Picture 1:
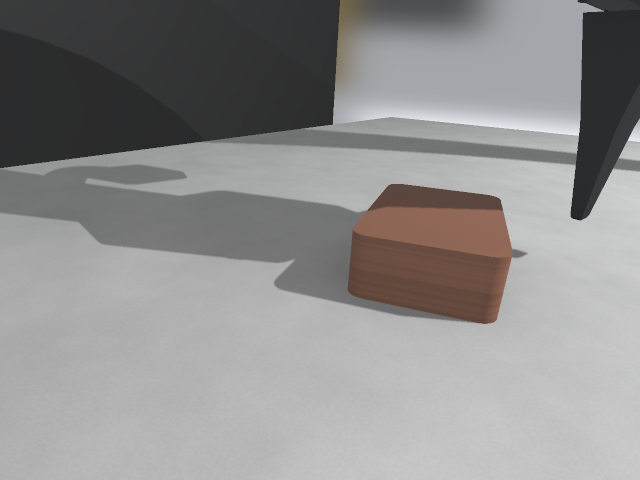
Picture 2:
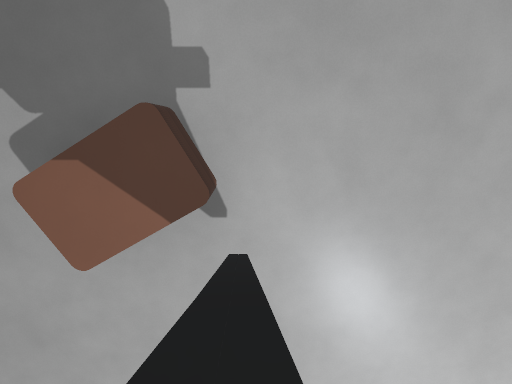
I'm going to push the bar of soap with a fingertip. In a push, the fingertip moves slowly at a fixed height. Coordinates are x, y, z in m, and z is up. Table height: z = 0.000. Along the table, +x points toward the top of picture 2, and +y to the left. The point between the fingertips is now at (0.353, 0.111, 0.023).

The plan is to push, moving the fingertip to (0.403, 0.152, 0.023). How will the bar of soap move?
It slides, and turns counterclockwise by about 25° (seen from above).

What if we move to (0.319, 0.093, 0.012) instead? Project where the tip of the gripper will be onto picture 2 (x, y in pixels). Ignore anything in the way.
(266, 295)

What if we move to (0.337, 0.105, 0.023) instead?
(247, 281)
